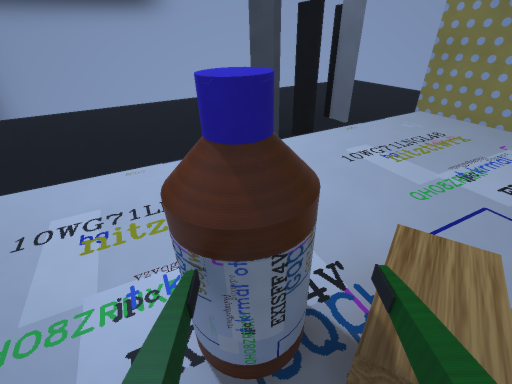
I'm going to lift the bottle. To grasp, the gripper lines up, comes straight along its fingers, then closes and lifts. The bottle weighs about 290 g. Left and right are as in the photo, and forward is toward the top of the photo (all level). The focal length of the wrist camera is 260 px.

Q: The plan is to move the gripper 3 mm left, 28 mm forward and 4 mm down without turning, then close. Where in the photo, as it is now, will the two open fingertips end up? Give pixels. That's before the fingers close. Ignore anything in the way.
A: (204, 235) and (341, 232)

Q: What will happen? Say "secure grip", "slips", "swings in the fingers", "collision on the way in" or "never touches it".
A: collision on the way in

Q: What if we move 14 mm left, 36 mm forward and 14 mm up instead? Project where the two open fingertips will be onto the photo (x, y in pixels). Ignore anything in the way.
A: (179, 194) and (319, 190)
